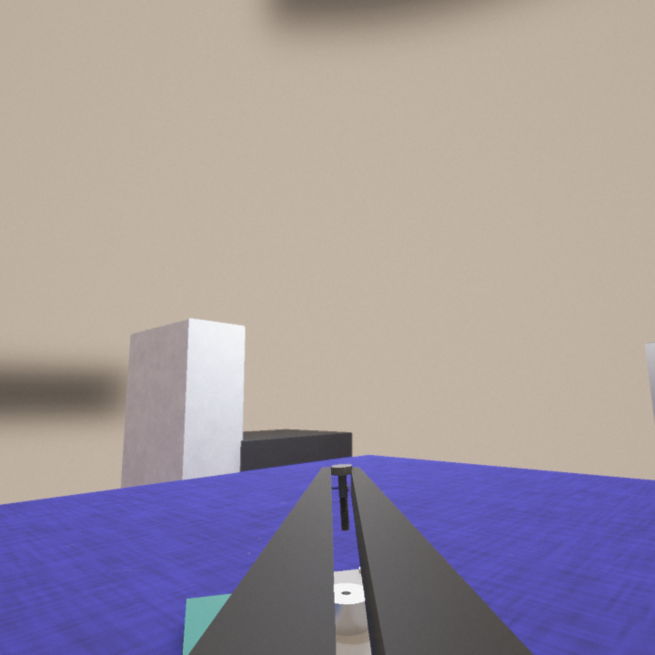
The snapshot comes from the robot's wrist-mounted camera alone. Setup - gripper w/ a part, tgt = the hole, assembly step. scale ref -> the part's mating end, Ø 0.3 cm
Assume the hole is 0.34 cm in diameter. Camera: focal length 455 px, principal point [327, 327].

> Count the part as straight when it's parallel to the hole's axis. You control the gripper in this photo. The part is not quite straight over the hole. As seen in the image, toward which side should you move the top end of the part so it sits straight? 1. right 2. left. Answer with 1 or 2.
1
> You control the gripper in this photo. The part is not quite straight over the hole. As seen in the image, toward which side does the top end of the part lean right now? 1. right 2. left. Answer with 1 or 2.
2
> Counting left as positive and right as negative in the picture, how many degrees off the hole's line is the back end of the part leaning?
3°
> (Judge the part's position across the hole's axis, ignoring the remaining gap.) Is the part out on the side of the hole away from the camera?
No
